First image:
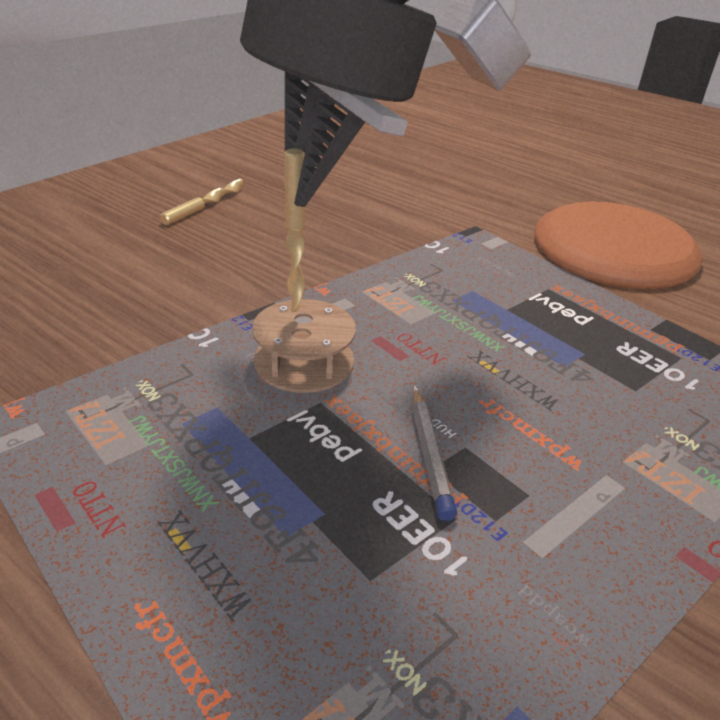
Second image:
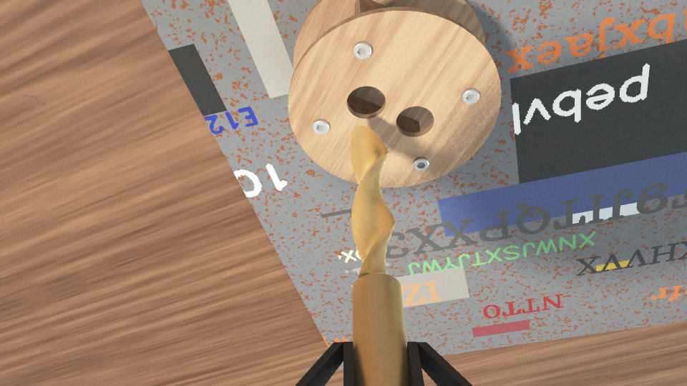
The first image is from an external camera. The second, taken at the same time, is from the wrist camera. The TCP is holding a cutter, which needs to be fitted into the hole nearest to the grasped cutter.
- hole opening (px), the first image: (303, 318)
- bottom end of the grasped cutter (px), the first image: (295, 307)
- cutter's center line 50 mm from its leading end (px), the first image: (295, 220)
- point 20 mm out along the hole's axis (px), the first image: (303, 286)
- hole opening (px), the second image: (366, 102)
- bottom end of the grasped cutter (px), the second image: (368, 136)
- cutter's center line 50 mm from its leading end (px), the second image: (377, 300)
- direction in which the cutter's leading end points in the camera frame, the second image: [0.00, -0.68, 0.73]
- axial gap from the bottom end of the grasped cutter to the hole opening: 8 mm
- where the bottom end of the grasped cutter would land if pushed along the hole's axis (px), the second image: (367, 117)
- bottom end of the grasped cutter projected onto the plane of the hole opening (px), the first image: (295, 320)
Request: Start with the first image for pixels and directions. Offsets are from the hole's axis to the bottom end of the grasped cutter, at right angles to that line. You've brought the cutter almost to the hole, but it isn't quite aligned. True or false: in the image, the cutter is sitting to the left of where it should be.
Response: True
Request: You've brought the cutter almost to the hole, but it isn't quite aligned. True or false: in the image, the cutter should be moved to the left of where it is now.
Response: False
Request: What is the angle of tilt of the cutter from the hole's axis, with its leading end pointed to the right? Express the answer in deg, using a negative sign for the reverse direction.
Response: 0
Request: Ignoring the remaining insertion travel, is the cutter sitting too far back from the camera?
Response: No.
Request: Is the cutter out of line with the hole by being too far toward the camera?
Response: Yes
